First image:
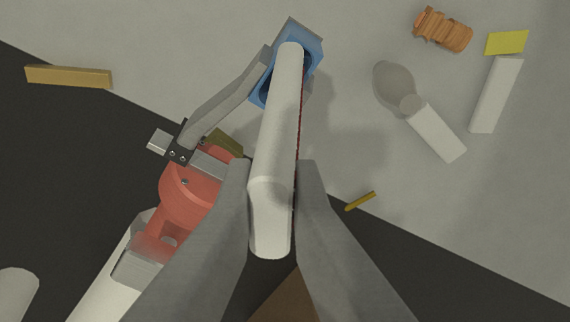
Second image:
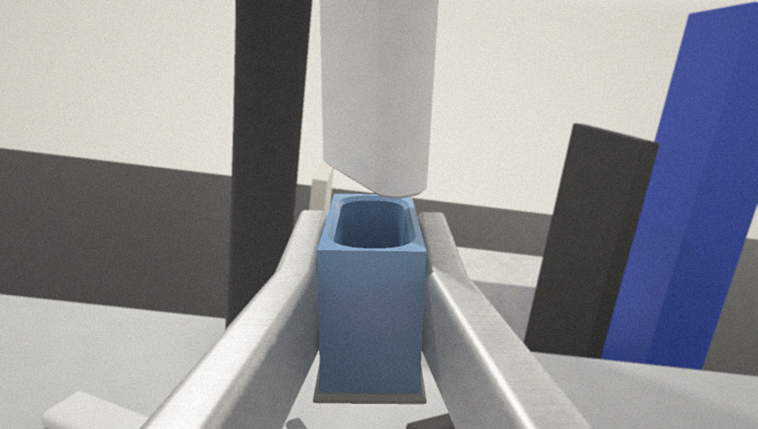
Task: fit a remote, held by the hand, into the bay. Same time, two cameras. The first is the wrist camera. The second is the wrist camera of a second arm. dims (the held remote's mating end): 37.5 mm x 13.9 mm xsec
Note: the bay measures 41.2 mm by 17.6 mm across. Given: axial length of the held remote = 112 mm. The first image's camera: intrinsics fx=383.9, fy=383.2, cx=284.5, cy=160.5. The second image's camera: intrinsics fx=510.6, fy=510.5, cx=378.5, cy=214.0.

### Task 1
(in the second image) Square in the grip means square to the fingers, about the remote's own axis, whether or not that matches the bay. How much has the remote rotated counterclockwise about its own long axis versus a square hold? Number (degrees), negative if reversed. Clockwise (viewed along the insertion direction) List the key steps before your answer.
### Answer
Across its tip, its midline runs from [351, 179] to [389, 172]
Square in the fingers, that would run from [351, 179] to [389, 172]
So it's rolled about 0°
=> 0
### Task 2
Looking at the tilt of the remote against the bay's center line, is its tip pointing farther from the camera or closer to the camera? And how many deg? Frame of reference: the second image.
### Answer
6° farther
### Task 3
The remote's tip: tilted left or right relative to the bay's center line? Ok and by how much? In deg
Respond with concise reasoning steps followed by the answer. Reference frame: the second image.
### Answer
Tip at [371, 175]
30 mm back along its center line: [373, 55]
If it were straight, that would be at [372, 55]
The difference has a component of 0.5 px right
At about 4.16 px/mm, that's 0.5 / 4.16 = 0.1 mm
Its rear end leans asin(0.1 / 30) = 0° that way
=> 0°
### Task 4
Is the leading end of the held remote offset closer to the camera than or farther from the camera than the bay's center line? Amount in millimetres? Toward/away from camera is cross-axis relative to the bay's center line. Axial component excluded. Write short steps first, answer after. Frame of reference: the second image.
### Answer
The second image: tip at [371, 175], bay at [372, 217]
The first image: tip at [290, 74], bay at [284, 79]
Let g be the gap along the axis, d the offset away from the second image's camera, and s the offset to the right in the second image
s ≈ -0.5 mm
In the second image it looks 11.0 mm out along the axis: 0.95 g + 0.3 d = 11.0
In the first image it looks -2.6 mm out along the axis: 0.34 g - 0.82 d + 0.47 s = -2.6
Solving: g = 9.4 mm, d = 6.8 mm
=> 6.8 mm farther
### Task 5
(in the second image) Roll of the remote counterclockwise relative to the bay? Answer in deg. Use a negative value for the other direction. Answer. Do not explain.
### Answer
31
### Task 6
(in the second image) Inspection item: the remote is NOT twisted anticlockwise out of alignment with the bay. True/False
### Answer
False
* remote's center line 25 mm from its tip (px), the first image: [287, 95]
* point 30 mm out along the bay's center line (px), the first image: [283, 99]
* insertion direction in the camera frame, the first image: [0.02, -0.53, 0.85]
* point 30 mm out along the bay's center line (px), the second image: [374, 96]
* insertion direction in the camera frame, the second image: [-0.02, 0.96, 0.29]
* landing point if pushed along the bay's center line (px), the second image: [370, 210]
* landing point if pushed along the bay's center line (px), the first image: [290, 69]
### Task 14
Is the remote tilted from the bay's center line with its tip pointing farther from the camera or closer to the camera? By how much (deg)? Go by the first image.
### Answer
5° closer
